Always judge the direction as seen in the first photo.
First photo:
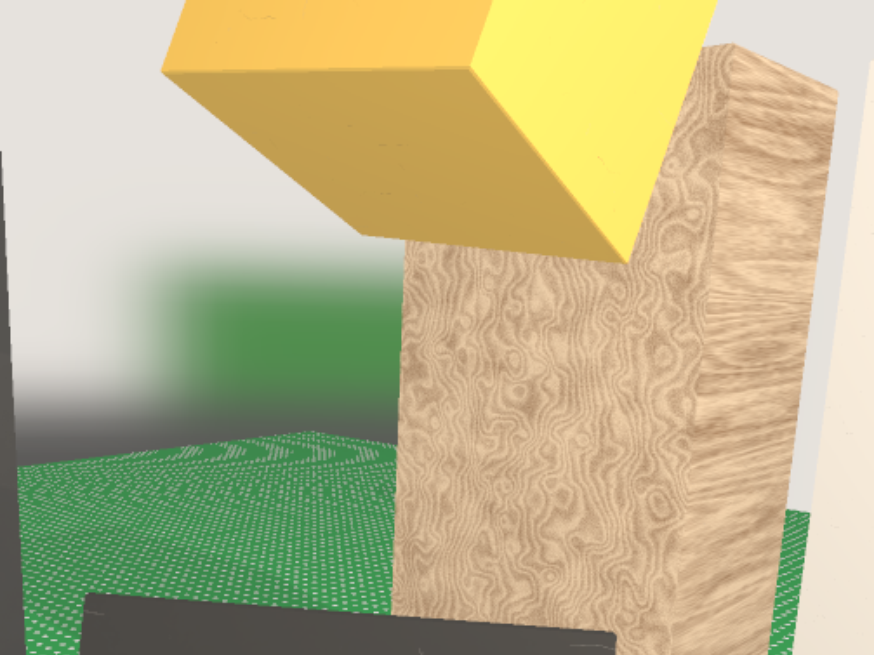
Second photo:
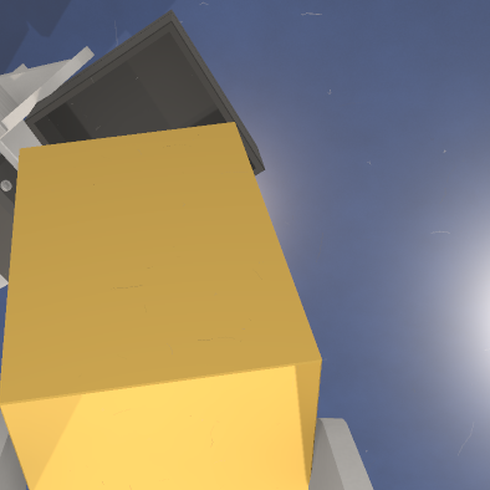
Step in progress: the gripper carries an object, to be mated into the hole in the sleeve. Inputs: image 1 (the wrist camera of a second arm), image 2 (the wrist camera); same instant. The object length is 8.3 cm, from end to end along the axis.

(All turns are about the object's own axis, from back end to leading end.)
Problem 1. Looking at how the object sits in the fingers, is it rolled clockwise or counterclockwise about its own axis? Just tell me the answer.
clockwise
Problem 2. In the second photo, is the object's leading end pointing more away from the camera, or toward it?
away
